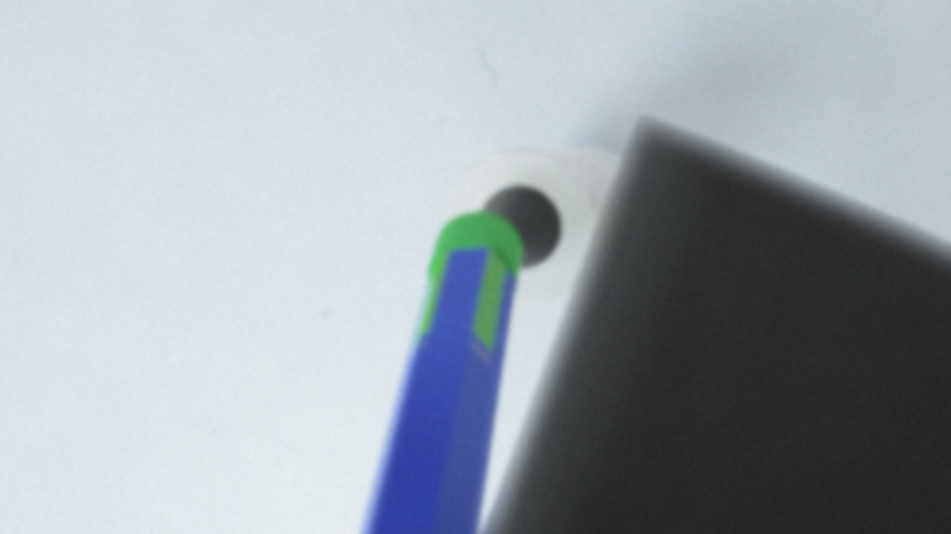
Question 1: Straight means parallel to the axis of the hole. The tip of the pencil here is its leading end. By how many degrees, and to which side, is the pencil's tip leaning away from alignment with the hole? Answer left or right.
8 degrees, left
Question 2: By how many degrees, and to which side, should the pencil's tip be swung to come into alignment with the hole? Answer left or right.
8 degrees, right
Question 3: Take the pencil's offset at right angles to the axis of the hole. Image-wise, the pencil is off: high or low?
Low
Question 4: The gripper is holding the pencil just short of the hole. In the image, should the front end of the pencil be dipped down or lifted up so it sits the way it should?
down
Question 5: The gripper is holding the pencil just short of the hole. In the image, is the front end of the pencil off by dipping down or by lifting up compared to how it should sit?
up
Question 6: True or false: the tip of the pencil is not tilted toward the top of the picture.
False
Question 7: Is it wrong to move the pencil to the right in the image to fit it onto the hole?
No
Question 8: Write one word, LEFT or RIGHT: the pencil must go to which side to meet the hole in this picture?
RIGHT
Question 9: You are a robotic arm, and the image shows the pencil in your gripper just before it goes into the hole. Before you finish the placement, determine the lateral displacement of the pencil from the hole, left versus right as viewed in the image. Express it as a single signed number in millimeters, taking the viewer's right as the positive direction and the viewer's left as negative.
-3 mm
